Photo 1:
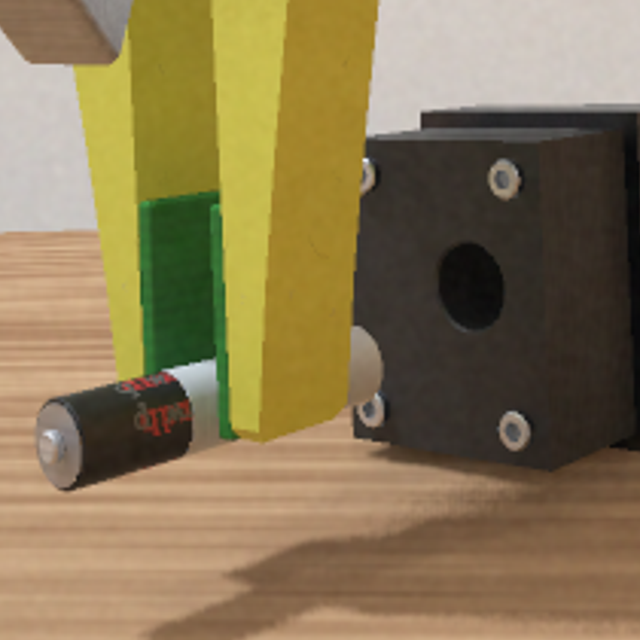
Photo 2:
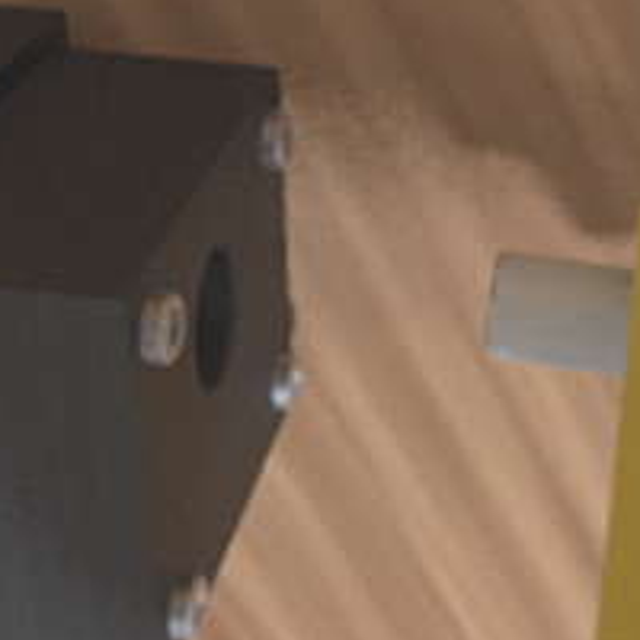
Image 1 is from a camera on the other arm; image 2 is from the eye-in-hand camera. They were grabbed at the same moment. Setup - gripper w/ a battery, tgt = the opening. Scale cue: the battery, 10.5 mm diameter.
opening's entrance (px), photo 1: (468, 287)
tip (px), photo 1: (358, 363)
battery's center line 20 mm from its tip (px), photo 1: (235, 397)
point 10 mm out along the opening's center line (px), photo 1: (423, 299)
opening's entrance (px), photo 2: (217, 317)
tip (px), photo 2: (491, 302)
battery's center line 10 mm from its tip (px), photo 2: (596, 318)
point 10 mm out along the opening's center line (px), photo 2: (329, 326)
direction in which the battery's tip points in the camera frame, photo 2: [-0.98, -0.15, -0.09]
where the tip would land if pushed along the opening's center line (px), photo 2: (236, 280)
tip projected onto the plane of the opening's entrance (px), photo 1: (472, 329)
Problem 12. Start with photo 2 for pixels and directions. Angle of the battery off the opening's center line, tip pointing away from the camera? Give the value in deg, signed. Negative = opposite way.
-2
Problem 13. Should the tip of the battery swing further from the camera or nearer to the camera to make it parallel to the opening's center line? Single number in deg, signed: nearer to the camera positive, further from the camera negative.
-2
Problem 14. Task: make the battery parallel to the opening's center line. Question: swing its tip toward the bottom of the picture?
yes
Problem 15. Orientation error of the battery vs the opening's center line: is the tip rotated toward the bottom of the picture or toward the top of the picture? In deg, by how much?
4° up
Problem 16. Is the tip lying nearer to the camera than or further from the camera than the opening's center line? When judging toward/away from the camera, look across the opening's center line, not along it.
further
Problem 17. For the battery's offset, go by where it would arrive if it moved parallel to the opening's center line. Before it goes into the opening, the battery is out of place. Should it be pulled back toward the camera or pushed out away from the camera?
Pulled back
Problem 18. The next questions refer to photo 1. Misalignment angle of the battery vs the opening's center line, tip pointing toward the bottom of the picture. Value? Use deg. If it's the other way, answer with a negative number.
1
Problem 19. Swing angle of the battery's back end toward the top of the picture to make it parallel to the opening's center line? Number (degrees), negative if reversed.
-1
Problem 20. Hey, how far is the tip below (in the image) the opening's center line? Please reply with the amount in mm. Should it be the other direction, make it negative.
6
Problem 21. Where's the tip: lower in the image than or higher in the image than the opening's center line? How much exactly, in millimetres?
6 mm lower
